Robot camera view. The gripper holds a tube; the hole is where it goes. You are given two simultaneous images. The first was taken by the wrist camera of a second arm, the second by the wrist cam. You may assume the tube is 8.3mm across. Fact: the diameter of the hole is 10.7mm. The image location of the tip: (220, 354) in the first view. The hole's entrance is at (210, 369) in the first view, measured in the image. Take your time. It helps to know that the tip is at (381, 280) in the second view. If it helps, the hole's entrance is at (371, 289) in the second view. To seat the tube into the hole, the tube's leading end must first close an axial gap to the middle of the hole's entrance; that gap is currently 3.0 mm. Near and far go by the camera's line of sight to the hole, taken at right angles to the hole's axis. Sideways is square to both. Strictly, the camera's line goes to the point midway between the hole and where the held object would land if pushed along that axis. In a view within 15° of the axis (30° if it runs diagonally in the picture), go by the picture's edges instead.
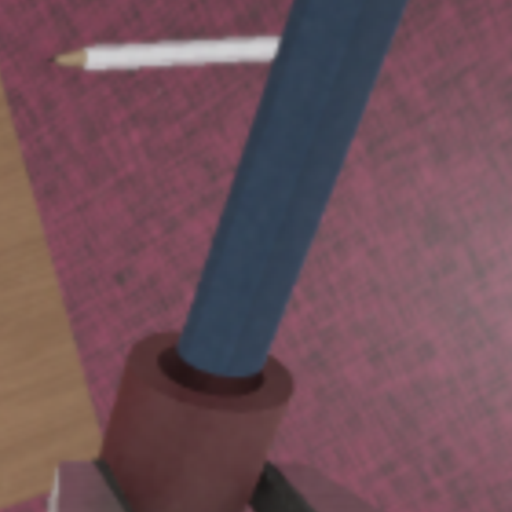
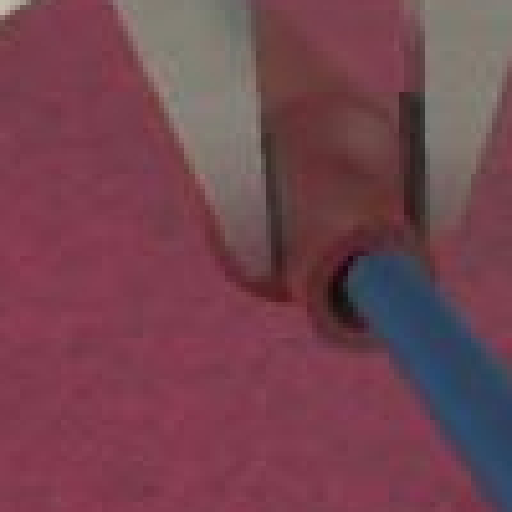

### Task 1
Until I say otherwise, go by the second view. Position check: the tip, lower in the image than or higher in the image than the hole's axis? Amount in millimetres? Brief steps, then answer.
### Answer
Tip at (381, 280), hole at (371, 289)
Gap along the axis ≈ 3.0 mm
Pushed straight in, it lands at (375, 272)
Its miss has a component of 16.9 px up in the image
Scale that way ≈ 8.02 px/mm
Offset = 16.9 / 8.02 = 2.1 mm
Answer: Higher, 2.1 mm
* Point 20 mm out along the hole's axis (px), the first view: (274, 186)
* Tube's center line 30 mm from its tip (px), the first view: (330, 51)
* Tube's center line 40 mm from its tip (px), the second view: (477, 409)
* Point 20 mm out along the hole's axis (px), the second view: (413, 348)
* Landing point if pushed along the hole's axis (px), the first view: (211, 379)
